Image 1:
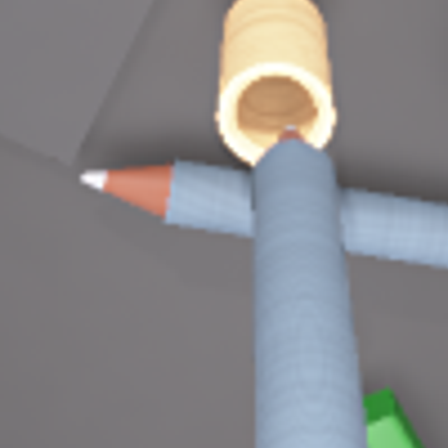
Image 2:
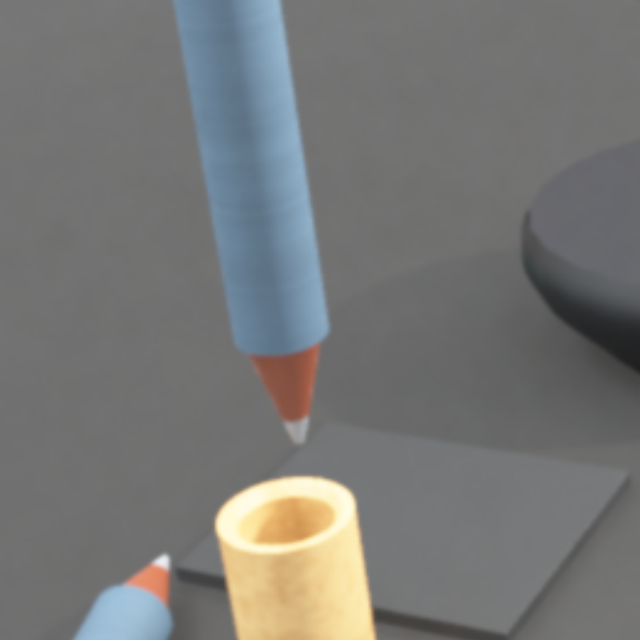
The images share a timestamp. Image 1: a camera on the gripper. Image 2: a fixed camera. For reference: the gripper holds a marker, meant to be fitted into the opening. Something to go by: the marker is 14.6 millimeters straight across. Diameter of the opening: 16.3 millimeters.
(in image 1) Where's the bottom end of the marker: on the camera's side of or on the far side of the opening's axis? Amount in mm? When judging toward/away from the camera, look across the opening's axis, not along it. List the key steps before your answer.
Image 1: leading end at (290, 128), opening at (275, 116)
Image 2: leading end at (299, 441), opening at (285, 514)
Let g be the gap along the axis, d the offset away from image 1's camera, and s the offset to the right in image 1
s ≈ 2.7 mm
In image 1 it looks 2.3 mm out along the axis: 0.43 g + 0.9 d - 0.01 s = 2.3
In image 2 it looks 11.1 mm out along the axis: 0.86 g + 0.07 d - 0.51 s = 11.1
Solving: g = 14.9 mm, d = -4.5 mm
Answer: camera's side, 4.5 mm
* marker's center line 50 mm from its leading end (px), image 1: (299, 268)
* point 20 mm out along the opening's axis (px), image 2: (267, 408)
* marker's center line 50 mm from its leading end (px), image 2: (251, 149)
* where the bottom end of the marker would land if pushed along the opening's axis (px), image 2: (312, 519)
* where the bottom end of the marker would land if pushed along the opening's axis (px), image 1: (289, 95)
